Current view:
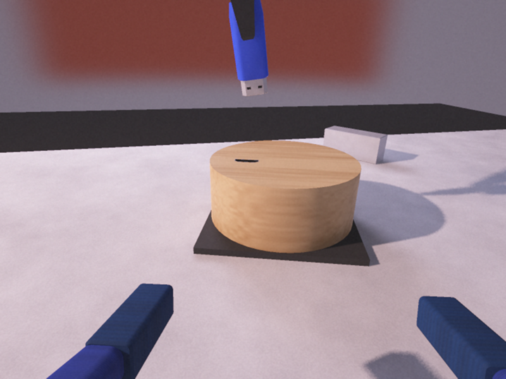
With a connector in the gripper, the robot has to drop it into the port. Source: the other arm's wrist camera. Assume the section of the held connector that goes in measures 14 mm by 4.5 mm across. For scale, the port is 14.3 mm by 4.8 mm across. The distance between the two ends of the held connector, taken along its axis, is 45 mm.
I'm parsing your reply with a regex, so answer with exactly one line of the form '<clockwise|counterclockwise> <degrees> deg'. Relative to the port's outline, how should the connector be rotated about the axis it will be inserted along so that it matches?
clockwise 7 deg
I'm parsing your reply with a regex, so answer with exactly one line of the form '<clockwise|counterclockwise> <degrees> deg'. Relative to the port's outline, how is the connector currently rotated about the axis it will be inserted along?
counterclockwise 7 deg
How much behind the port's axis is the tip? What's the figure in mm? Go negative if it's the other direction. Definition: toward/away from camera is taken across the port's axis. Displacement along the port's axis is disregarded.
-2
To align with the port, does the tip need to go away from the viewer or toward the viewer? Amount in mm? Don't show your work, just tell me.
2 mm away
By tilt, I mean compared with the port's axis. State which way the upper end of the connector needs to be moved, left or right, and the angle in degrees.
Right, 8 degrees
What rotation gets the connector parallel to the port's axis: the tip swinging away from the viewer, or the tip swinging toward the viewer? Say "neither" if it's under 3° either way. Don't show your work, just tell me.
Toward
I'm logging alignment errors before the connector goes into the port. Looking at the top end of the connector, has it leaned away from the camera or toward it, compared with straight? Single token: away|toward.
toward
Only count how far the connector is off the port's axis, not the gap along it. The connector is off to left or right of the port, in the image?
Right
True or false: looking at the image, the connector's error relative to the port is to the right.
True
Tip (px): (255, 93)
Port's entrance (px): (246, 160)
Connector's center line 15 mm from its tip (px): (252, 66)
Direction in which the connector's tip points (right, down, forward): [0.11, 0.80, 0.59]
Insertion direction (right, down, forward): [-0.02, 0.92, 0.40]
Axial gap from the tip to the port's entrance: 40 mm
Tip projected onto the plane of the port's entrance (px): (253, 161)
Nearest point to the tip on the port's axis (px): (247, 93)
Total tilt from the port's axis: 15°
